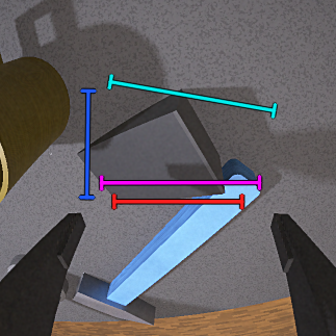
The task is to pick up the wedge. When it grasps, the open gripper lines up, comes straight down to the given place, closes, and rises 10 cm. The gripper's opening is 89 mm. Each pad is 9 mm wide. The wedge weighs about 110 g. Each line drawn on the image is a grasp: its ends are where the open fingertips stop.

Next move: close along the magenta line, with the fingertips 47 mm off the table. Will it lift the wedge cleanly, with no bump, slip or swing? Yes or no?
No
